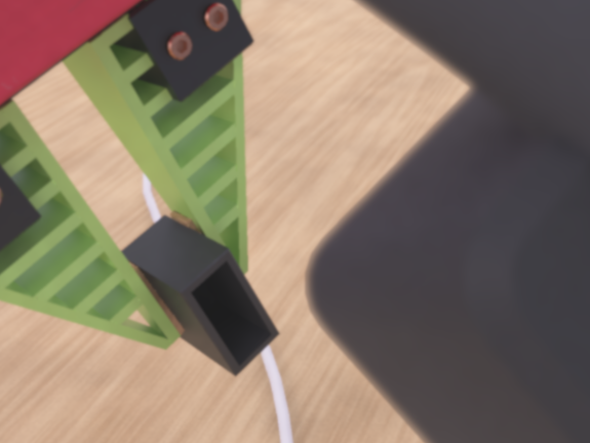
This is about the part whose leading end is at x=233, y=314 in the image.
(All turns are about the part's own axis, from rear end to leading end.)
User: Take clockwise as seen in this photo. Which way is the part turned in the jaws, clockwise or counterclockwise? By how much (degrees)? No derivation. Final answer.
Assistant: Clockwise, 1.7°
